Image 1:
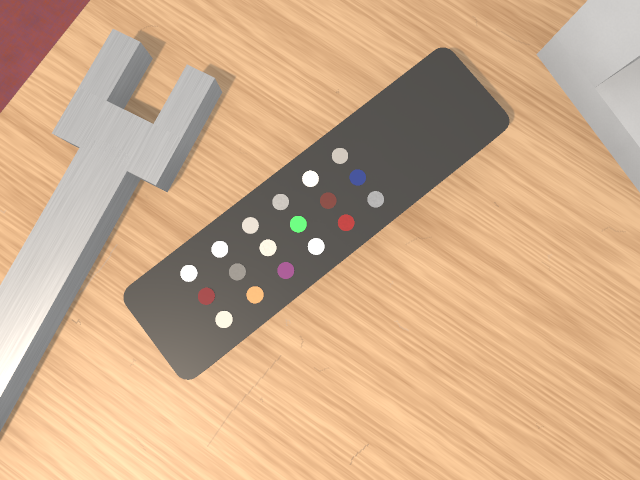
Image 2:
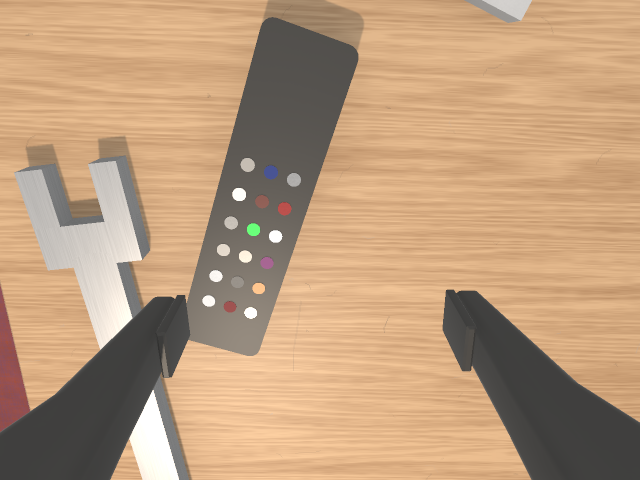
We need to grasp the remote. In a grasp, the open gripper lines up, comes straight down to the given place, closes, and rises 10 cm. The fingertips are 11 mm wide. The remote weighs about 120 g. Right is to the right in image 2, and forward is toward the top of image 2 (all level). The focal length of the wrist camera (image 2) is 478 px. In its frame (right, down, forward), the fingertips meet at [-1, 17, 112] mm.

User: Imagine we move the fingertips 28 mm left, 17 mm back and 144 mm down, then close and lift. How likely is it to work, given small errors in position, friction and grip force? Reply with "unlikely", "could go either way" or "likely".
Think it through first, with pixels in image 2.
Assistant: Open fingertips: [203, 206] and [317, 204]
Their height above the table: 12 mm
Way in: clear.
The fingers overlap it by 7 mm from their tips.
Width at the pads: 52 mm
Once gripped, the pads press on it about 20° from head-on.
Weight: about 120 g
Center of mass: [261, 203], 2 mm horizontally from the middle of where it's gripped
The pads can hold that.
Answer: likely

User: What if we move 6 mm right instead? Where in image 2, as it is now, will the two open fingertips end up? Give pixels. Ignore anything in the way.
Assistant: [215, 314] and [470, 309]

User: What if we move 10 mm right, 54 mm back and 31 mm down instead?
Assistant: [257, 410] and [436, 406]

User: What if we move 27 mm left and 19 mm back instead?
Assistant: [84, 381] and [327, 376]

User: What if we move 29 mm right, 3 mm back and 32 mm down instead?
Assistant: [311, 268] and [510, 264]
